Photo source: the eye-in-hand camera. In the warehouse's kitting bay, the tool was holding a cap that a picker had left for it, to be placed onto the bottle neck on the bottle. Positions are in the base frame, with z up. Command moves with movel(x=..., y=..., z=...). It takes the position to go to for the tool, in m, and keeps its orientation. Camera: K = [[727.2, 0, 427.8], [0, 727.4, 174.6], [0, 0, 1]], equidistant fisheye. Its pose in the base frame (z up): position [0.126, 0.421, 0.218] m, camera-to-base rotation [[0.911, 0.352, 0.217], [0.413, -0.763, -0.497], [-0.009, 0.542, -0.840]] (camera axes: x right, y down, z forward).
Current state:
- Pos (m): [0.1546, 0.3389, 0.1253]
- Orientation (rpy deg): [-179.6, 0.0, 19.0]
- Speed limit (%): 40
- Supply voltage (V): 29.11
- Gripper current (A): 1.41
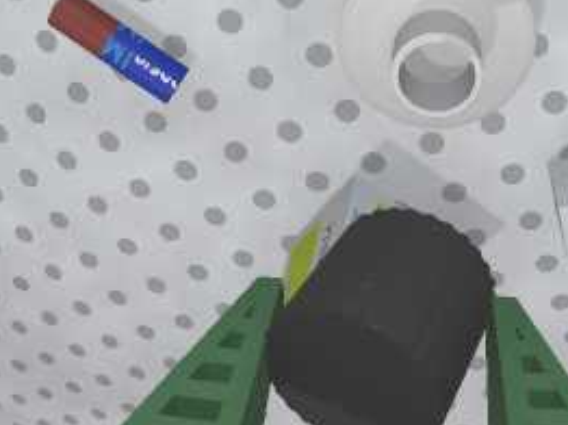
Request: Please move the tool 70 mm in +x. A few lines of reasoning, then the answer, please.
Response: Now at [0.1546, 0.3389, 0.1253]
Move by [0.0700, 0.0000, 0.0000]
x: 0.1546 + 0.0700 = 0.2246
y: 0.3389 + 0.0000 = 0.3389
z: 0.1253 + 0.0000 = 0.1253
Answer: movel(x=0.2246, y=0.3389, z=0.1253)
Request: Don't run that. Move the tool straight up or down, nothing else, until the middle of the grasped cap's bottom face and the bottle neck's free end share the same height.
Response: movel(x=0.1546, y=0.3389, z=0.0493)
